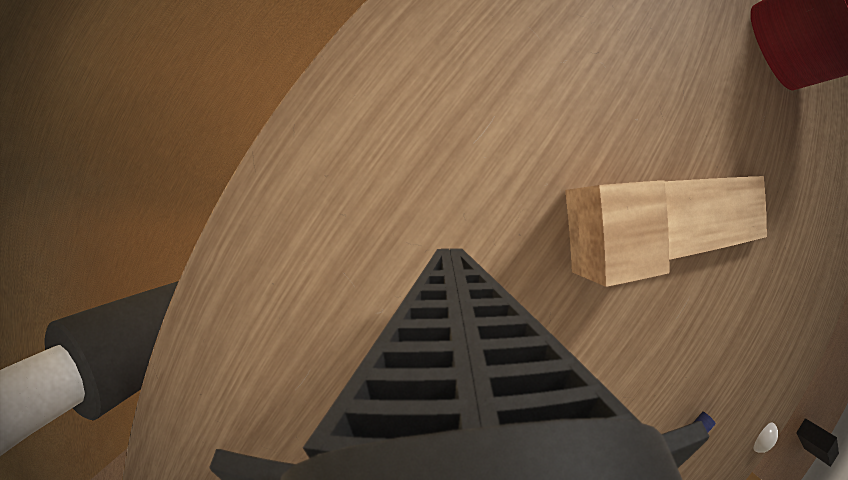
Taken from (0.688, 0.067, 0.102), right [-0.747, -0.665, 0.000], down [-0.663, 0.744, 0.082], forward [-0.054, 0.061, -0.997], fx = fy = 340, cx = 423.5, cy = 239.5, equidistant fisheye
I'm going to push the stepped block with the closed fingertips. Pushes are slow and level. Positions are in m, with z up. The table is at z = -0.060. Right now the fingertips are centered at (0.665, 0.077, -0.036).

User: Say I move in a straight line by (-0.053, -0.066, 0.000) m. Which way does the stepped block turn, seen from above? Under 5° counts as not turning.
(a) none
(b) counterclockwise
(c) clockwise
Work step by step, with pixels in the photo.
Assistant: The push goes from (449, 266) to (625, 233).
In the photo, it goes mostly right.
The center of mass is at (673, 220). Projected to the push's height, it's at (687, 220).
The push's line passes through the center of mass.
Pushing right, through the center of mass, slides it with almost no turn.
Answer: a

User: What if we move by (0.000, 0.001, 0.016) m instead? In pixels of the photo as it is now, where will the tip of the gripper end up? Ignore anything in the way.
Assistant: (450, 274)

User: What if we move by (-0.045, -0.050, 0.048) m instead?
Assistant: (663, 262)

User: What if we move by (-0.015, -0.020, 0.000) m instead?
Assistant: (506, 254)

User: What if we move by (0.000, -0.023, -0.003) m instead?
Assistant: (484, 225)

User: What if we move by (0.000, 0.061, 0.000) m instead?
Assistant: (356, 365)
